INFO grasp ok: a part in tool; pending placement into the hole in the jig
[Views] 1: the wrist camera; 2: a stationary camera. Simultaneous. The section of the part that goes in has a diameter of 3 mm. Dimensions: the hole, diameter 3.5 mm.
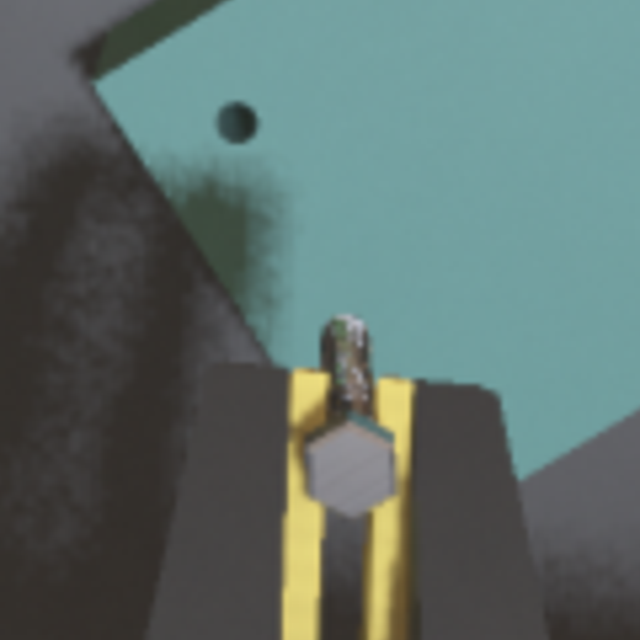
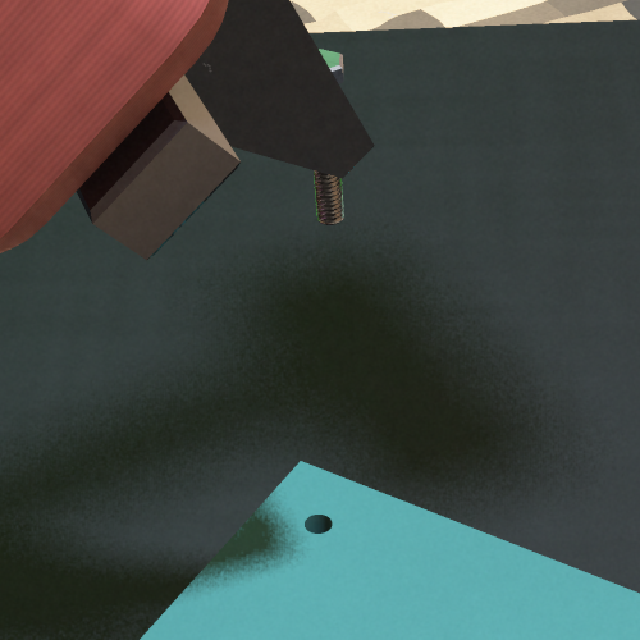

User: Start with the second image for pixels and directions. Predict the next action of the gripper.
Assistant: Move the part 3.2 mm left and 6.0 mm farther from the camera. Then slide it straight in.
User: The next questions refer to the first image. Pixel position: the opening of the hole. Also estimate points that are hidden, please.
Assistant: (236, 122)
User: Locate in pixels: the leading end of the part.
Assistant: (344, 336)
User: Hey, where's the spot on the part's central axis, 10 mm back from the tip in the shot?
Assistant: (347, 402)
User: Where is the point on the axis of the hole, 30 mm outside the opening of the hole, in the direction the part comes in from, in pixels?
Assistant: (233, 234)
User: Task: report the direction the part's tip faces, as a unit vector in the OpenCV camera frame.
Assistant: [0.02, -0.13, 0.99]
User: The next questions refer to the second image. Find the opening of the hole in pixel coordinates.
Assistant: (318, 524)
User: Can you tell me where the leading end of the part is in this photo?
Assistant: (330, 218)
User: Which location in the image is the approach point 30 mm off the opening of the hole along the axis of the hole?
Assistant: (307, 338)
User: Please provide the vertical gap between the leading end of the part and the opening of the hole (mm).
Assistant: 51.2
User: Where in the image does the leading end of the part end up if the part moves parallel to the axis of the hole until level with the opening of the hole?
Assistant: (345, 557)
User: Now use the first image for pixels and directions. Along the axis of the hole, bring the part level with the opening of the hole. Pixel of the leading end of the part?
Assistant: (320, 118)
